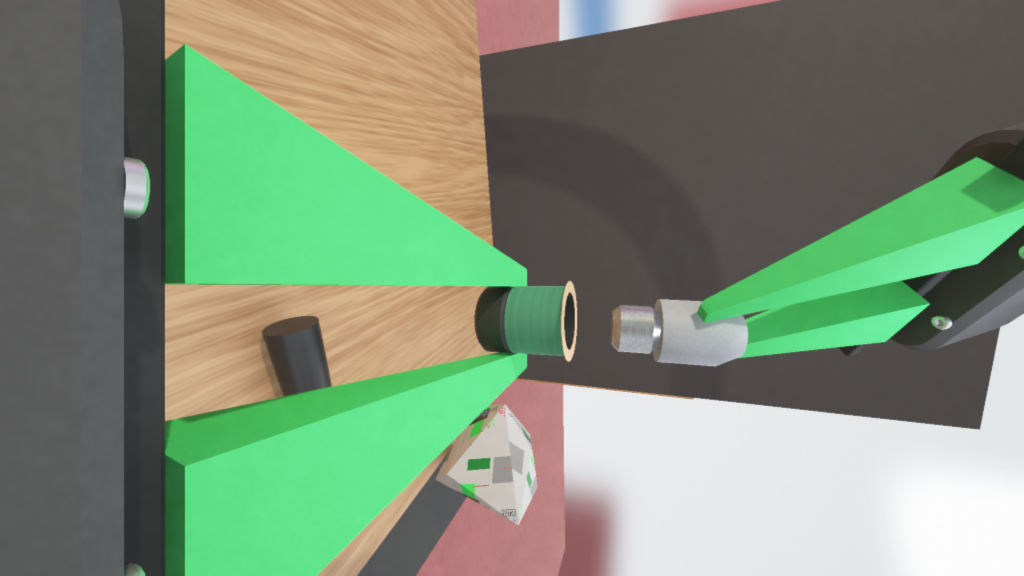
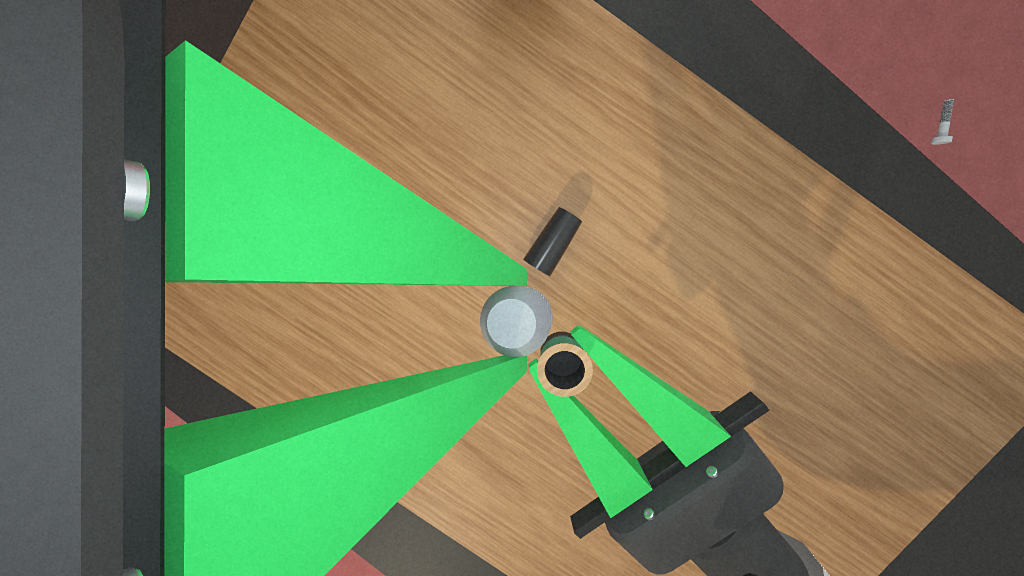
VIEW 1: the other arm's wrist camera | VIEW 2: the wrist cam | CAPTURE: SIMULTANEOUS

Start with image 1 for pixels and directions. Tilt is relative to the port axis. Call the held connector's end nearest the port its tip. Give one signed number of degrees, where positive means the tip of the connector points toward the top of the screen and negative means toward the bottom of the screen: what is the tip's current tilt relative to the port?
2
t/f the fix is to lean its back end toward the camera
true
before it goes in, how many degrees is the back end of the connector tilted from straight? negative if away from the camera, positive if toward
-9°
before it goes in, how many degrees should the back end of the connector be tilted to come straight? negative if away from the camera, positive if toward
+9°
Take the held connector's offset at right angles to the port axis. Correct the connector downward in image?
No
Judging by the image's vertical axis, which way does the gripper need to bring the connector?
Up
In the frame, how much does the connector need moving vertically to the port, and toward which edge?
1.5 mm, toward the top edge
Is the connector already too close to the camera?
No
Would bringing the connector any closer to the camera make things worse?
No
